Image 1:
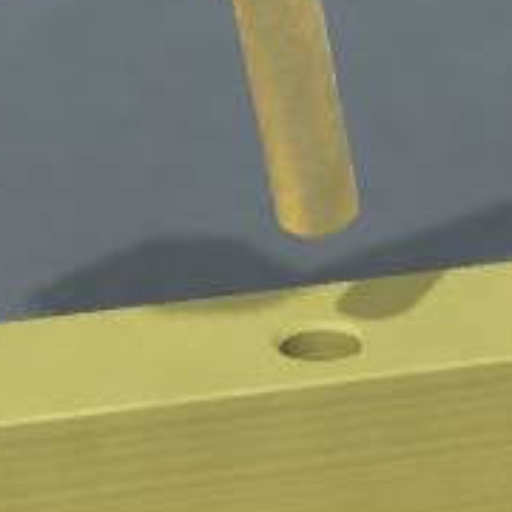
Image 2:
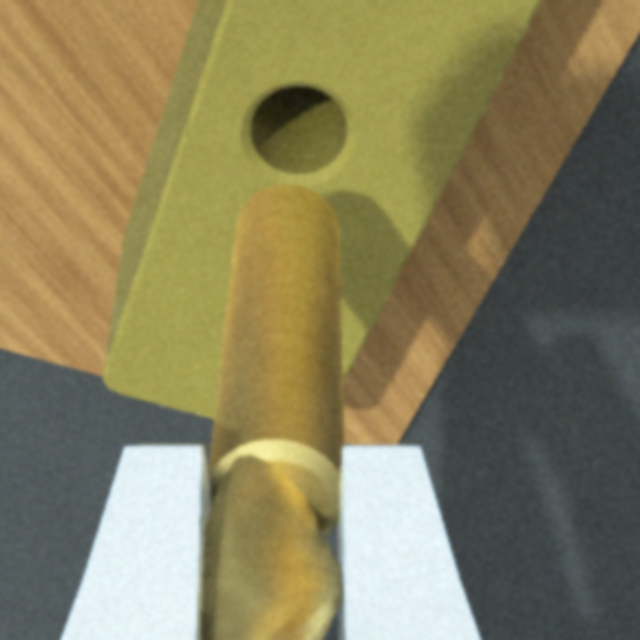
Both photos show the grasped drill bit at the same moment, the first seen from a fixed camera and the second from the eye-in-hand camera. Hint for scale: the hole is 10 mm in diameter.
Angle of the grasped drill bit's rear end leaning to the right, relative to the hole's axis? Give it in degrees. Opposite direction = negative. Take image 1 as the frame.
-8

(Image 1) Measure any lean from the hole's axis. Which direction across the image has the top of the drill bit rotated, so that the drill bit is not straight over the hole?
Left

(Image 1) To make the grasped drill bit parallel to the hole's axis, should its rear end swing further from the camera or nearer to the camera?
Further

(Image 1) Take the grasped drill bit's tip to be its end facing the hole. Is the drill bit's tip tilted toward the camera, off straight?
No.

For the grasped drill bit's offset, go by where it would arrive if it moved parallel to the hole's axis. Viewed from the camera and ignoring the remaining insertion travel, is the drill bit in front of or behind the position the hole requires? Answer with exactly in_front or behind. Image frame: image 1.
in_front

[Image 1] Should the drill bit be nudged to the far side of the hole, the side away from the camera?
Yes

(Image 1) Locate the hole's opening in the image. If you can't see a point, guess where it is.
[320, 340]

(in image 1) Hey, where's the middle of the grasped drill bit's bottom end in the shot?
[320, 220]

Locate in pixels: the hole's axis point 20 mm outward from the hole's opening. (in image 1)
[314, 186]

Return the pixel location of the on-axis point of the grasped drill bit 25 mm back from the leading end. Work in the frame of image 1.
[283, 29]

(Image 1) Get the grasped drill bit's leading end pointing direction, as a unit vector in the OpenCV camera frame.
[0.11, 0.80, 0.59]

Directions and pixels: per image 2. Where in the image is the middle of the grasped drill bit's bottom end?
[287, 229]

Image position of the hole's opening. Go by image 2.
[298, 136]

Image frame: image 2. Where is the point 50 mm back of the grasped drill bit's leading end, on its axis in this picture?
[272, 567]

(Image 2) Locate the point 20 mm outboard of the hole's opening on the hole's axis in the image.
[298, 255]

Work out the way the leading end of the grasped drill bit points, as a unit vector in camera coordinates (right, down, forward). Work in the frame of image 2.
[0.01, -0.65, 0.76]

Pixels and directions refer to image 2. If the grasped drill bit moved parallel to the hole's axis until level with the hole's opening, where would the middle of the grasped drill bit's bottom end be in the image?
[288, 136]

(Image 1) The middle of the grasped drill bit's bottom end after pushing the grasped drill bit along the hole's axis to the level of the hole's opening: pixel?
[325, 343]

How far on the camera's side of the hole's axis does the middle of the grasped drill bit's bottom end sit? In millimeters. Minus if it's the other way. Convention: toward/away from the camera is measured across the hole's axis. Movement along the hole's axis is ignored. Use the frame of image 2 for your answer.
0.0
